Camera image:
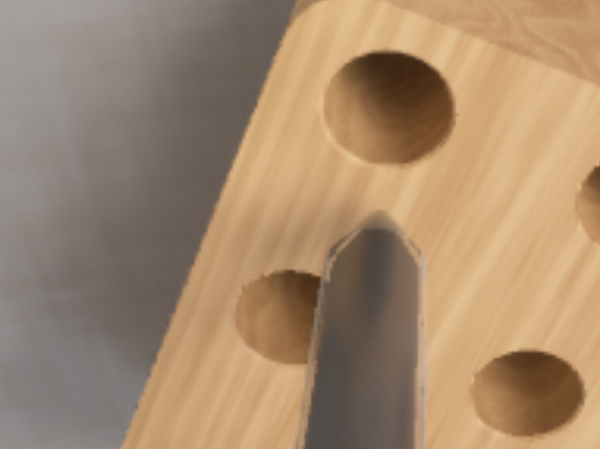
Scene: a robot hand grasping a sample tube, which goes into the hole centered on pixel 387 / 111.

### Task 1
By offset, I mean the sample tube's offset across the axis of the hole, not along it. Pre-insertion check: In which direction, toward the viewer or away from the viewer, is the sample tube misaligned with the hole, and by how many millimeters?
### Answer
Away from the viewer, 14 mm
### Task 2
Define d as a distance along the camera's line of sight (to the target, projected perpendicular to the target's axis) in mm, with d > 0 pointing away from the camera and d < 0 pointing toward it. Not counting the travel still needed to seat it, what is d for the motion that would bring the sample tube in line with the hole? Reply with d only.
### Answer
-14
